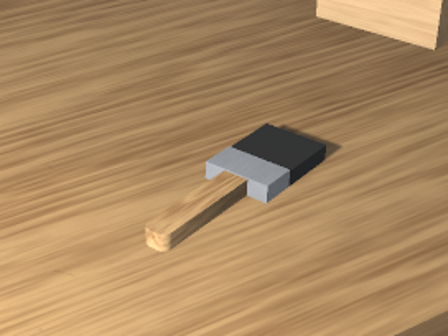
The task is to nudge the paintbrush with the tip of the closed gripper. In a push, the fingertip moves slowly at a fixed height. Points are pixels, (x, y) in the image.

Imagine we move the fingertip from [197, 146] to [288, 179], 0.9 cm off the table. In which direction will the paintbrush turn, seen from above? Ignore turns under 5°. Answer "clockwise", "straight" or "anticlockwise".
clockwise
